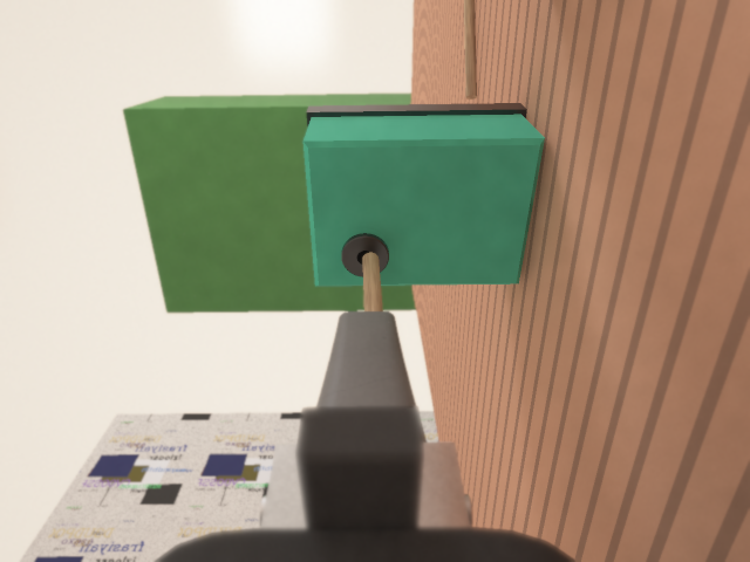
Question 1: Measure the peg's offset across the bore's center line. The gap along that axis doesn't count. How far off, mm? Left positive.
-2 mm
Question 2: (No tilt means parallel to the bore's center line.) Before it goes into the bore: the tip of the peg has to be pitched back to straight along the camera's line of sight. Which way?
Away from the lens
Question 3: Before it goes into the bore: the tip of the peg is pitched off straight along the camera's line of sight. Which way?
Toward the lens
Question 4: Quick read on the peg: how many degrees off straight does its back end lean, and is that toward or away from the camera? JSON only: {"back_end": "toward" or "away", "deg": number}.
{"back_end": "away", "deg": 3}
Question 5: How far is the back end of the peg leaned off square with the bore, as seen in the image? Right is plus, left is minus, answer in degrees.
2°
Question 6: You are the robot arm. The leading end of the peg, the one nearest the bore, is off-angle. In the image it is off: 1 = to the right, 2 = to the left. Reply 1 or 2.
2
